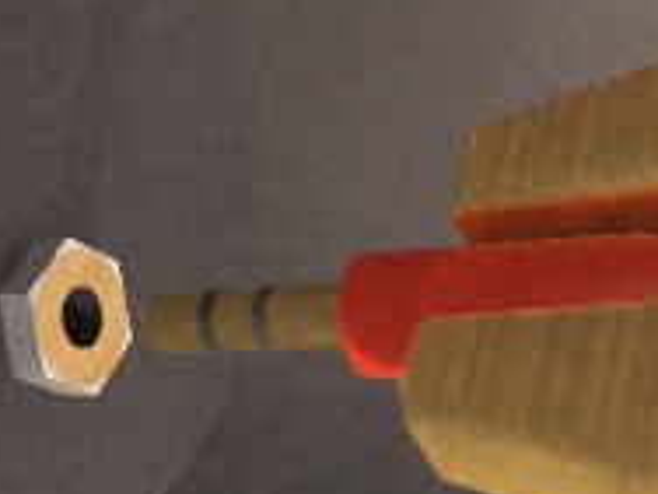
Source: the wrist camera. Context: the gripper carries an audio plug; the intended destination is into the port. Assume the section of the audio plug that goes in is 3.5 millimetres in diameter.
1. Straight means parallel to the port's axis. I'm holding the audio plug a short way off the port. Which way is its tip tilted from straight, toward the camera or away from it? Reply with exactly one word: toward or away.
toward
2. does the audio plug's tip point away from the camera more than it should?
no
